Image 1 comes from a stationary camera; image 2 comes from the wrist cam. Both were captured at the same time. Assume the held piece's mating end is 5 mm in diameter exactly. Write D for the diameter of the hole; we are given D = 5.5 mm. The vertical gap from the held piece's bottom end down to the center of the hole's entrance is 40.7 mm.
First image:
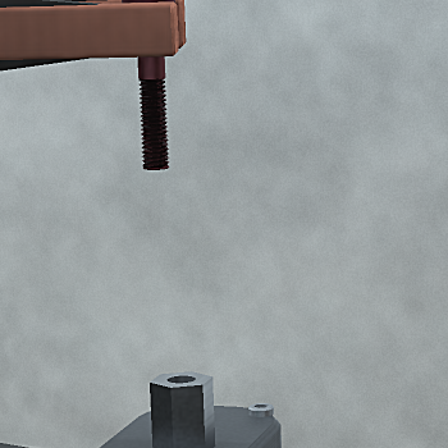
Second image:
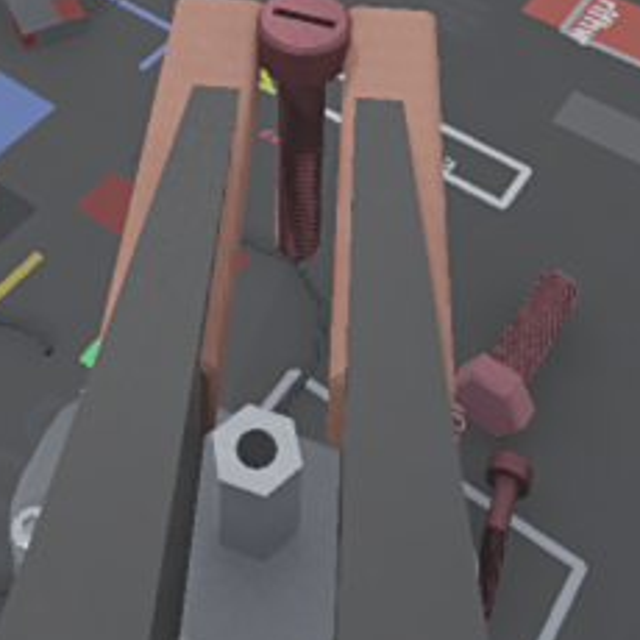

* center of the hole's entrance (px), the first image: (181,379)
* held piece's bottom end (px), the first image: (156,168)
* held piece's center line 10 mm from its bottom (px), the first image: (153,112)
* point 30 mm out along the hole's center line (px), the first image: (174,222)
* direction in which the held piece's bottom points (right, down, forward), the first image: [0.02, 0.97, 0.25]
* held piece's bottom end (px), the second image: (298,244)
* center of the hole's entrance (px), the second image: (256,448)
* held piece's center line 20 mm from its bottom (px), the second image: (301,108)
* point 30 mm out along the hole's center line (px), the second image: (258,287)
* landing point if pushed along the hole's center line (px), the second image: (290,472)
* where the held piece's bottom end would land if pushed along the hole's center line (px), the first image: (165,385)

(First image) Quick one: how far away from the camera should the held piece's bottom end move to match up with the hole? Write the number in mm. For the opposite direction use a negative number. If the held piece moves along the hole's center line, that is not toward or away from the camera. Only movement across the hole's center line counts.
4.2

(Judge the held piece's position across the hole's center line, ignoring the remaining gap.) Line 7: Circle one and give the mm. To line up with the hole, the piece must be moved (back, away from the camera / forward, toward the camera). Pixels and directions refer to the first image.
Back, away from the camera, 4.2 mm
